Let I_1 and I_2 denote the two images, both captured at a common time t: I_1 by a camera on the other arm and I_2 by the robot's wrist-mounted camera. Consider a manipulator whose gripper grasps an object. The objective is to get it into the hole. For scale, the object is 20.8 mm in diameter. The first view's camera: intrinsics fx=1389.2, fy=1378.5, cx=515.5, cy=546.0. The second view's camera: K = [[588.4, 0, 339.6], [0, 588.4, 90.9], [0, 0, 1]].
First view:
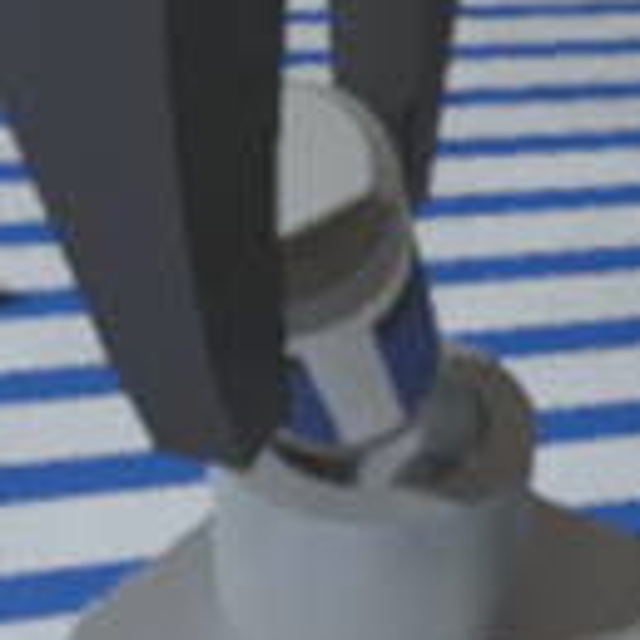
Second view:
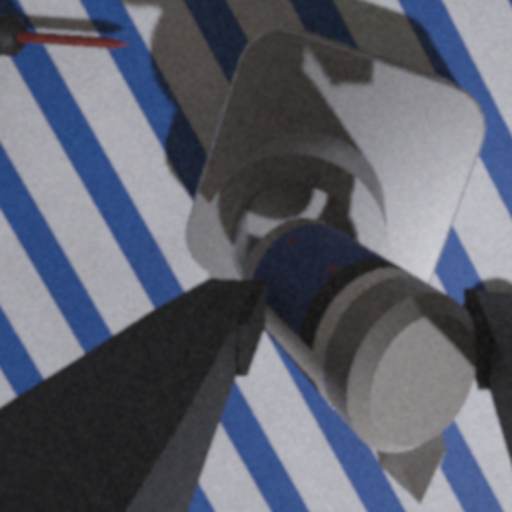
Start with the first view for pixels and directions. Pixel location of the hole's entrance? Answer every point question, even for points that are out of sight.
[373, 416]
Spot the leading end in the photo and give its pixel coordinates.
[349, 370]
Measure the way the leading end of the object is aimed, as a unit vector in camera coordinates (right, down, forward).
[0.06, 0.27, 0.96]
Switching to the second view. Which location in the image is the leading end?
[292, 270]
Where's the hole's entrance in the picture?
[294, 245]
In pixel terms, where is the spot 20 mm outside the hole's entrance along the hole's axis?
[277, 291]
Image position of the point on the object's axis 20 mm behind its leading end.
[348, 316]
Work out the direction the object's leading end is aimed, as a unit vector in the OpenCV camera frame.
[-0.50, -0.09, 0.86]
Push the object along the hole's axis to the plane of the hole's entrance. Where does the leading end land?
[296, 258]
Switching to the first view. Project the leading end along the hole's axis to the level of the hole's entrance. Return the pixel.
[349, 413]
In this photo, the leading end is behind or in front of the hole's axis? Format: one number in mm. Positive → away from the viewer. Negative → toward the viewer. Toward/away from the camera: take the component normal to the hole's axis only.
0.4
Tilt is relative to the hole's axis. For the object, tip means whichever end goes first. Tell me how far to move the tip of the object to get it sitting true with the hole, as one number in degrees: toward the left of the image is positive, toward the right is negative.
9°
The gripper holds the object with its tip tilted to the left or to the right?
The tip is tilted to the right.
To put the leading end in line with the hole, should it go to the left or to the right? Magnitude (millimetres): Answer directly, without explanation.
2.6 mm right
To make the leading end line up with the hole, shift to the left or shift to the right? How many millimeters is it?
2.6 mm right
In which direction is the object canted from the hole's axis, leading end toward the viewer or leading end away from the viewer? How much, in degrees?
32° away
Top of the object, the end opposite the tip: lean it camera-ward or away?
Away
